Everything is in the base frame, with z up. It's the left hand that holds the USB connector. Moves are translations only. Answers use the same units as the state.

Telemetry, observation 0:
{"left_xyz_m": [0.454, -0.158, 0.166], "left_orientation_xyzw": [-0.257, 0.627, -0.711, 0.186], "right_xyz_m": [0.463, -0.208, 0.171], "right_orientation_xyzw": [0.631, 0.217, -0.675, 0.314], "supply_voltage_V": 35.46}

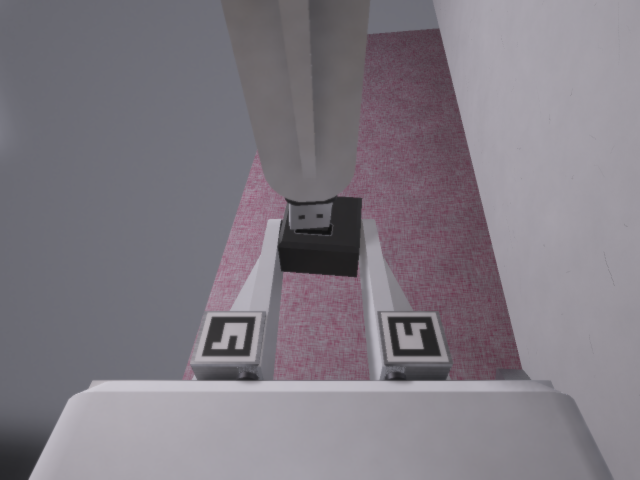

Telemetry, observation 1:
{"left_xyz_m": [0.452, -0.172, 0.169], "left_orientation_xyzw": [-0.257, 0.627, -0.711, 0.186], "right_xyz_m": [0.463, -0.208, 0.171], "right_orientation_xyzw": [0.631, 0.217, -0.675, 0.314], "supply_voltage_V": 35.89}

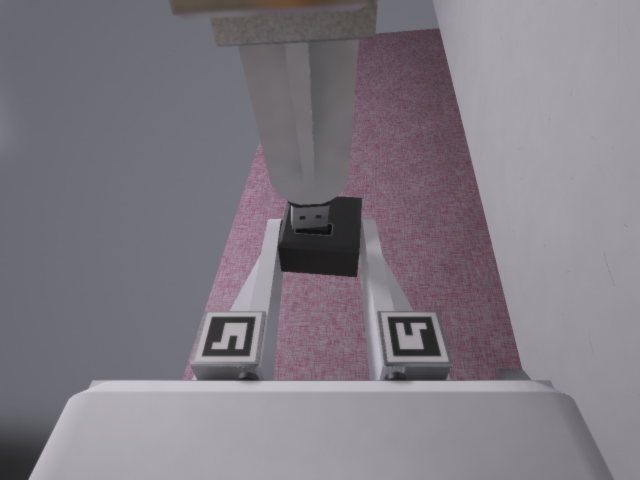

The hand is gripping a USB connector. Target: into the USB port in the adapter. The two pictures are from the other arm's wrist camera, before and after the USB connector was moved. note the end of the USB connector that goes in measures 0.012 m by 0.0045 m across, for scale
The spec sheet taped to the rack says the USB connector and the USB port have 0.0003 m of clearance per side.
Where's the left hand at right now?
[0.452, -0.172, 0.169]
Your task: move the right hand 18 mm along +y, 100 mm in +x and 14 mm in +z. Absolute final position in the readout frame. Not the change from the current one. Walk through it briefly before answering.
Now at [0.463, -0.208, 0.171]
Move by [0.100, 0.018, 0.014]
x: 0.463 + 0.100 = 0.563
y: -0.208 + 0.018 = -0.190
z: 0.171 + 0.014 = 0.185
So: [0.563, -0.190, 0.185]
